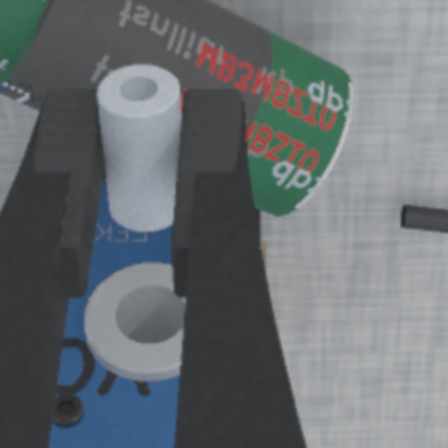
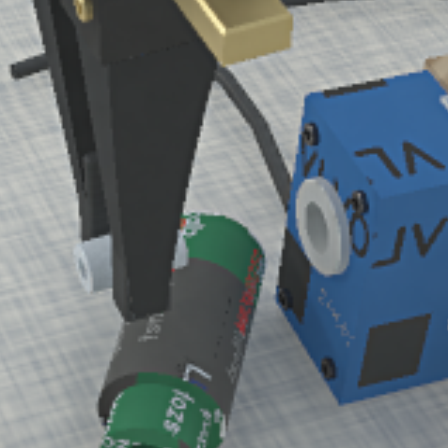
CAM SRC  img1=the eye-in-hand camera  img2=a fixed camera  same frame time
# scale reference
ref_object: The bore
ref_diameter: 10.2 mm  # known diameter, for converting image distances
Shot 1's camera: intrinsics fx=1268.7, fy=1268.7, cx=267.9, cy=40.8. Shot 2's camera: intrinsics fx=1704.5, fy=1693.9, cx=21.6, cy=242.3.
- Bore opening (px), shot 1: x=150, y=314
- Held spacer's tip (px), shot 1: x=147, y=203
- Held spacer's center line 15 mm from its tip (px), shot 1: x=140, y=113
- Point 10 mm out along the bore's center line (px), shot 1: x=148, y=271
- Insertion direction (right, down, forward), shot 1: [-0.02, 0.74, 0.67]
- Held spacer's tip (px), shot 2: x=177, y=241
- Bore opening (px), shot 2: x=316, y=227
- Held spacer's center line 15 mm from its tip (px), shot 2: x=102, y=263
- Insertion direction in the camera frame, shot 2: [0.95, -0.20, 0.23]
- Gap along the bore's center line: 28.4 mm
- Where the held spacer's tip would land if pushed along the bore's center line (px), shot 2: x=316, y=211
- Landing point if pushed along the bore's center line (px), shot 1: x=155, y=335

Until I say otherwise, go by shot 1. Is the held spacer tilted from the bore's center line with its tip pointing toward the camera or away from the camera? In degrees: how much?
Toward, 5°

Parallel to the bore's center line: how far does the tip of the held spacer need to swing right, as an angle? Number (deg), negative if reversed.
-1

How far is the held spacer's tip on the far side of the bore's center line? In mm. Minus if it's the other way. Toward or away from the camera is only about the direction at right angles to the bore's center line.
-3.6

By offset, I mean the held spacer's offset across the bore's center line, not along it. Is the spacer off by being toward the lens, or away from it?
Toward the lens, 3.6 mm.
